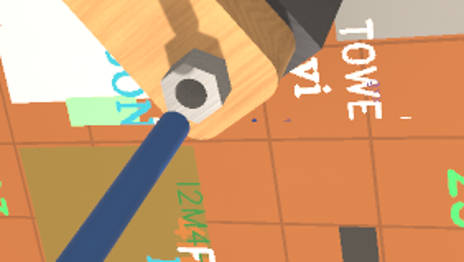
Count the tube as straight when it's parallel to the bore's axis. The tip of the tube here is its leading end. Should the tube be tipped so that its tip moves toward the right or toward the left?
Its tip should move toward the left.
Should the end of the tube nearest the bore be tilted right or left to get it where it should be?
left
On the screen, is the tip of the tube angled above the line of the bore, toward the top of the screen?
Yes
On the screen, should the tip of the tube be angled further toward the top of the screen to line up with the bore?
No
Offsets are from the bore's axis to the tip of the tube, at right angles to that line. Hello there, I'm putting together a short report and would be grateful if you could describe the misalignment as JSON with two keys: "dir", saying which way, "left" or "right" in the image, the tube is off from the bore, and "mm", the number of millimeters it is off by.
{"dir": "right", "mm": 1}
